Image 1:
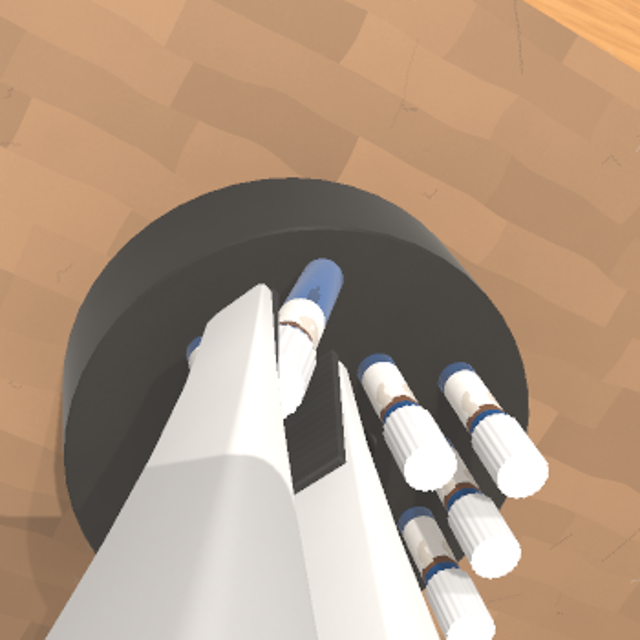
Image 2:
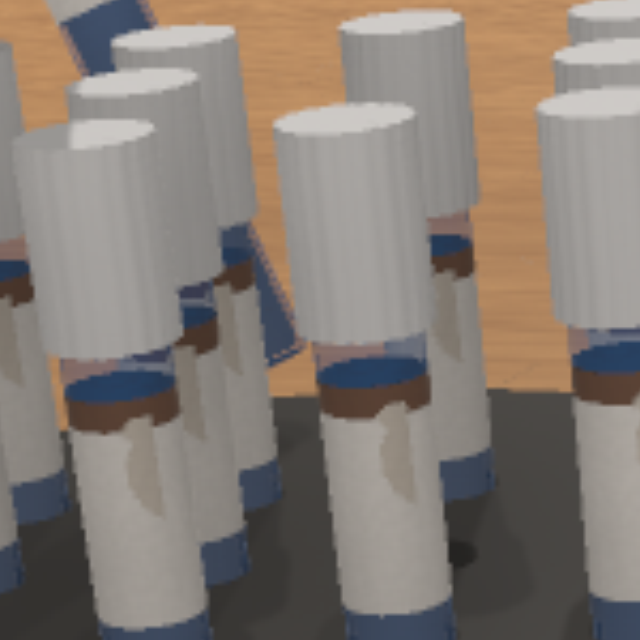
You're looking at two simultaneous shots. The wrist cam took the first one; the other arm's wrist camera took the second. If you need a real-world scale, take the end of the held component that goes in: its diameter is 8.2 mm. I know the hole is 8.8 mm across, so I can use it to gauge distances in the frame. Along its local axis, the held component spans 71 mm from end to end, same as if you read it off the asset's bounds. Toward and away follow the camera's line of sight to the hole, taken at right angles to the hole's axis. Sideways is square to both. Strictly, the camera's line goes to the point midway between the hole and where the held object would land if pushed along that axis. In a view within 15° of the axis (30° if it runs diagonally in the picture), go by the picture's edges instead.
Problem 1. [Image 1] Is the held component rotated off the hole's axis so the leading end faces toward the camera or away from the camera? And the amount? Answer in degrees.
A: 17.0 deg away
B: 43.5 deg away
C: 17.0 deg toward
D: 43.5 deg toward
A
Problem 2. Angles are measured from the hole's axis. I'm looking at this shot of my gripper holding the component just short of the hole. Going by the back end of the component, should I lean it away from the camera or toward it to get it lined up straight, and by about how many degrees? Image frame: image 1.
Away from the camera, 17.0°
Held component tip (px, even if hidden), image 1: (323, 277)
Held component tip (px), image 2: (268, 364)
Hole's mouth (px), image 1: (357, 446)
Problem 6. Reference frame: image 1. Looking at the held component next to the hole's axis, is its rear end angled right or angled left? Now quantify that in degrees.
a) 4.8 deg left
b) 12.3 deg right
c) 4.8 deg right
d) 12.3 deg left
d
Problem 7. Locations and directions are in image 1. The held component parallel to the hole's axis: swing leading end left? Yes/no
Yes
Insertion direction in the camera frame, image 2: [0.07, 0.90, 0.43]
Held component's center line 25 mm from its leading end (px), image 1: (307, 308)
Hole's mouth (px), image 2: (426, 557)
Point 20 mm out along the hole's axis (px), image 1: (380, 495)
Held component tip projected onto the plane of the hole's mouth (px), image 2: (276, 421)
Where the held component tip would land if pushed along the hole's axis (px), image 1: (317, 267)
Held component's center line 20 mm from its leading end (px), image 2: (173, 162)
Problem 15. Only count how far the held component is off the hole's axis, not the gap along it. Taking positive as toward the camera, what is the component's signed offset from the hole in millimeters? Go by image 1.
+44 mm
